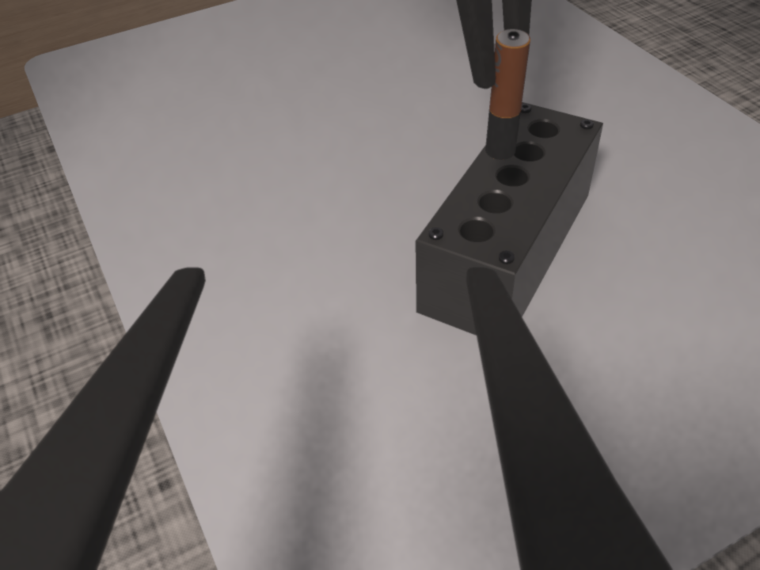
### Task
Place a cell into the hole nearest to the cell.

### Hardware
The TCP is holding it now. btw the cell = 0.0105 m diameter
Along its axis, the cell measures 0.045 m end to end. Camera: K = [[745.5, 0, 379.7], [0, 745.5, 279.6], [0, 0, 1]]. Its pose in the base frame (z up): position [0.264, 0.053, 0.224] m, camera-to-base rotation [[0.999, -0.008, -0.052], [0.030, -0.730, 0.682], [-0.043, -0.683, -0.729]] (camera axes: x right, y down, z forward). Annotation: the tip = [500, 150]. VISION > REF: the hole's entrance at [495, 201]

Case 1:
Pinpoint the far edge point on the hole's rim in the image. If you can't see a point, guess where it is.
[496, 191]
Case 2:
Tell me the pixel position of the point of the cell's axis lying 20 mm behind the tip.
[505, 103]
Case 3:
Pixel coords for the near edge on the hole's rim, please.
[494, 212]
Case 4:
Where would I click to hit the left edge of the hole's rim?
[479, 200]
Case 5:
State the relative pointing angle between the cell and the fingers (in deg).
11
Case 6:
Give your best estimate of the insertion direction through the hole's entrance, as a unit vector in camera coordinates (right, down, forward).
[0.04, 0.68, 0.73]
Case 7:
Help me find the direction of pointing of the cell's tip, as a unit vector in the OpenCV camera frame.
[0.03, 0.65, 0.76]
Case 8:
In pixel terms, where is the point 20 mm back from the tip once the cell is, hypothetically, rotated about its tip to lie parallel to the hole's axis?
[504, 101]
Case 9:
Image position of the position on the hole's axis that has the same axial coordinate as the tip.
[499, 150]
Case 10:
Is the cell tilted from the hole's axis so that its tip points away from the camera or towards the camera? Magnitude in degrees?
2° away
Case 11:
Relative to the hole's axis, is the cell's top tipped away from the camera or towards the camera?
Towards
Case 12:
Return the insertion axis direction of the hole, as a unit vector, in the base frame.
[0.00, 0.00, -1.00]
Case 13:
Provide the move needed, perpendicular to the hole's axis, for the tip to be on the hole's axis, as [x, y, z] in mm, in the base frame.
[-0.1, 0.1, 0.0]
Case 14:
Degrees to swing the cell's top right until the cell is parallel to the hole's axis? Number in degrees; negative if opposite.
-1
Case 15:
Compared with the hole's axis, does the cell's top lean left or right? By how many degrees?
1° right
